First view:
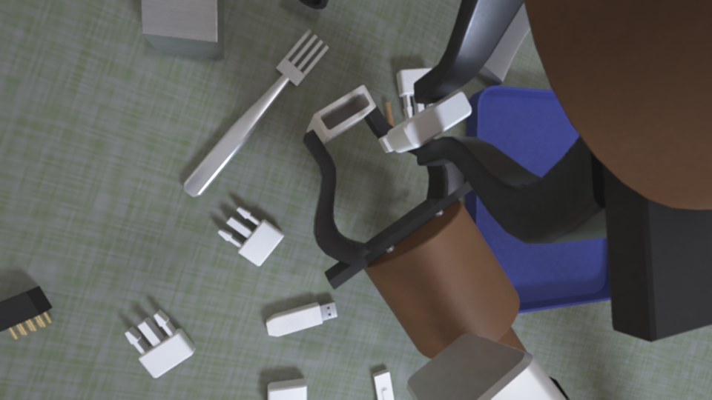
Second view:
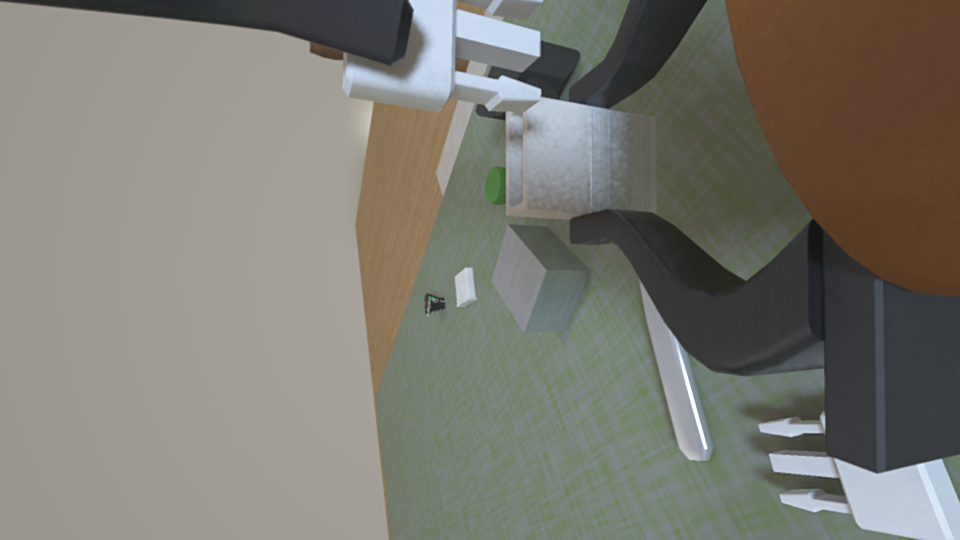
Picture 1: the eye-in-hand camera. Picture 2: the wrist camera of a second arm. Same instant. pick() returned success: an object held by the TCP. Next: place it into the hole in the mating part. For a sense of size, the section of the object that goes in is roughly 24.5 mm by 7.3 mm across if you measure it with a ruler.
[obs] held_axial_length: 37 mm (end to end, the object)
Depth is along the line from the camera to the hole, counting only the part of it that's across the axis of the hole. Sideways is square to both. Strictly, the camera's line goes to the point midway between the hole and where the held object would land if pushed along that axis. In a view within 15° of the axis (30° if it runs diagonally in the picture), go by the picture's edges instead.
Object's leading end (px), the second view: (532,53)
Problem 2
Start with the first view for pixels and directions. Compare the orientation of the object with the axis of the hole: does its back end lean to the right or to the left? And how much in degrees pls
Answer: Right, 1.0°
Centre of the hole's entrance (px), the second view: (515,157)
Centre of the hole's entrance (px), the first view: (345,110)
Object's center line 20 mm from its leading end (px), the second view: (439,30)
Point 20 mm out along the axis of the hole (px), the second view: (443,149)
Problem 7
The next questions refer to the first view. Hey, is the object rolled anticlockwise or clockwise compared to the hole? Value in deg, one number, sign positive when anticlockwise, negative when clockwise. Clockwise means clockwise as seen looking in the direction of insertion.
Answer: -1.3
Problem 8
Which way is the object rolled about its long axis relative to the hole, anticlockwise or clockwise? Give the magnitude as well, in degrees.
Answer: Clockwise, 1.3°
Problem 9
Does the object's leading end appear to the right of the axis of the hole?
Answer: Yes
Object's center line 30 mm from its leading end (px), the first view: (430,121)
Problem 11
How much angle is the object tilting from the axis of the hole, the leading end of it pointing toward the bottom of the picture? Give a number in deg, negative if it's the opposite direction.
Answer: 0.2
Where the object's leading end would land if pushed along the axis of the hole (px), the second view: (566,60)
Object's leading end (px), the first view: (400,134)
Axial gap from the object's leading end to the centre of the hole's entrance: 8.1 mm
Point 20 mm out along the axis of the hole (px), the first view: (355,99)
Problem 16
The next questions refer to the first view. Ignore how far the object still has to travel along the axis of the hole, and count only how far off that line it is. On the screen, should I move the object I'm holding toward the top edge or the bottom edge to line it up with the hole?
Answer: top
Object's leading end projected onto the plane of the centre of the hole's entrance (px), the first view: (394,137)
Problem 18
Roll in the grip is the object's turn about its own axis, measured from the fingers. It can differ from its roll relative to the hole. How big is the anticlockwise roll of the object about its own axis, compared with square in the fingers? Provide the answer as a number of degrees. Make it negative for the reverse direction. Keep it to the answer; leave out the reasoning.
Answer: 30.4
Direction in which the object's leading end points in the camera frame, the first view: [-0.25, -0.03, 0.97]
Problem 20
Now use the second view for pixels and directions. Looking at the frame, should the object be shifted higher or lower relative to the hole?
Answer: Lower
